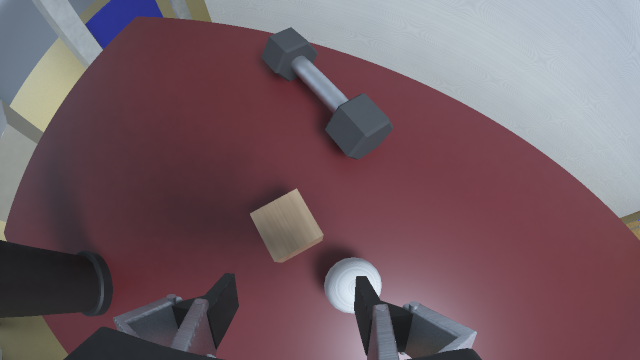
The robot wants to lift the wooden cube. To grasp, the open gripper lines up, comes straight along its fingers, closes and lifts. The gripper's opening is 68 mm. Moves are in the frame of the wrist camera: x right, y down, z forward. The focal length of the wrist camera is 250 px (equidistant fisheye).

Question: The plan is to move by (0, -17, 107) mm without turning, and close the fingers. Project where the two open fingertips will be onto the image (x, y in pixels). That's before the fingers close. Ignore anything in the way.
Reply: (270, 228) and (340, 229)

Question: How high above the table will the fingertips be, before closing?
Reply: 20 mm

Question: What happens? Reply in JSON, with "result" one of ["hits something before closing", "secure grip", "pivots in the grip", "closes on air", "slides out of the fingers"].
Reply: {"result": "hits something before closing"}
